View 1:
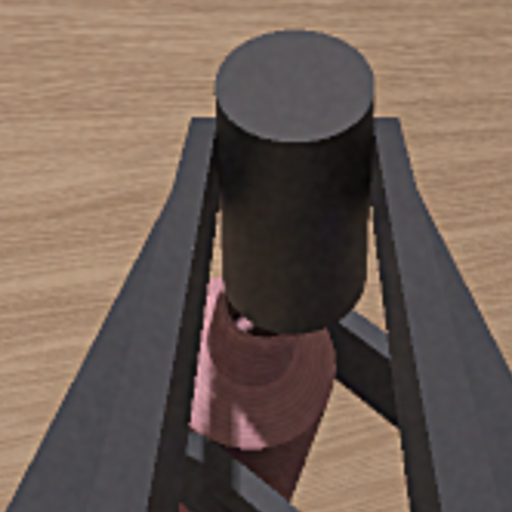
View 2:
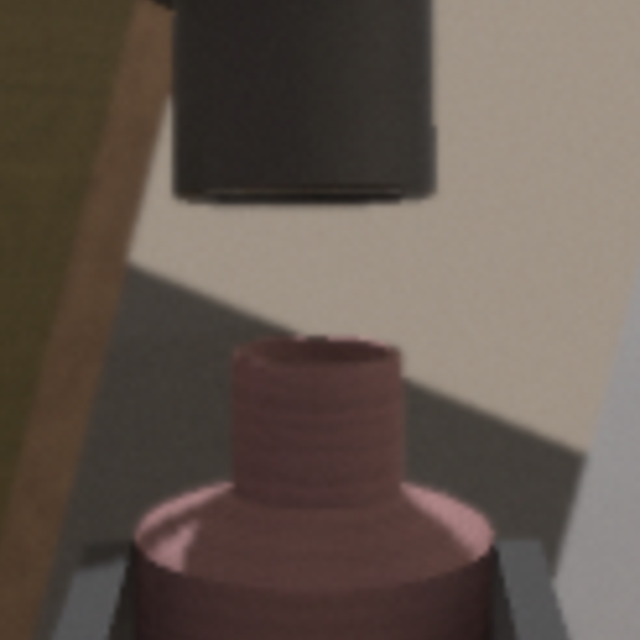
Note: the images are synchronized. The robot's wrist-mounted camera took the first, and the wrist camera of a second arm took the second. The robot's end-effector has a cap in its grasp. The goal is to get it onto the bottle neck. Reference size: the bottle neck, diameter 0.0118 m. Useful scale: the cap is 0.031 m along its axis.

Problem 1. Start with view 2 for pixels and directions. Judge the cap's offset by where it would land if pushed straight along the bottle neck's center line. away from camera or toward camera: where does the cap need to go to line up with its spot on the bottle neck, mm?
away from camera, 3.2 mm
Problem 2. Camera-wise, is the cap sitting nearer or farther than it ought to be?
nearer
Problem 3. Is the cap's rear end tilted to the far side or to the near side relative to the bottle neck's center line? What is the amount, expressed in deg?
far side, 12°
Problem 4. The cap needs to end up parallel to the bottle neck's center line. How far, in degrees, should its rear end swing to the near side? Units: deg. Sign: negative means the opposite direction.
12
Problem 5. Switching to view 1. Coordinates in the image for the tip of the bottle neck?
(262, 302)
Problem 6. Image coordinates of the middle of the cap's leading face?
(294, 272)
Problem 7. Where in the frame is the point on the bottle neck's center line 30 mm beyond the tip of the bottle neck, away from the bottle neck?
(307, 151)
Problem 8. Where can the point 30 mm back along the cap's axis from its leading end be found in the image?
(295, 88)
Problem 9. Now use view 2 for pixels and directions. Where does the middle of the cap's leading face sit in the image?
(304, 198)
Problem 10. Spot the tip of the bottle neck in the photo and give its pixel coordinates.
(318, 350)
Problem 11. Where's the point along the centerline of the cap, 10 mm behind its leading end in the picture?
(304, 49)
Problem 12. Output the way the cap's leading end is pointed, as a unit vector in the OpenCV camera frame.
[0.02, 0.98, -0.18]
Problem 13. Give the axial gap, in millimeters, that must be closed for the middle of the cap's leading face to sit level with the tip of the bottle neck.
10.8 mm
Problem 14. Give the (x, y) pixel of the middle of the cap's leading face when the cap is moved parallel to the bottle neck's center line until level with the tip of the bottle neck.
(301, 360)
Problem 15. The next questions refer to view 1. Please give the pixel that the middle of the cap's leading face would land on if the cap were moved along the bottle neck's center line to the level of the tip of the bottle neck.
(278, 322)
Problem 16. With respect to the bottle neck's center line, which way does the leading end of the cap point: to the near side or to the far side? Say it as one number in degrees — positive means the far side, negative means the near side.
-2
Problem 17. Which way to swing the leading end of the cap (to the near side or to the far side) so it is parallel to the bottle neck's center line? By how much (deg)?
far side, 2°
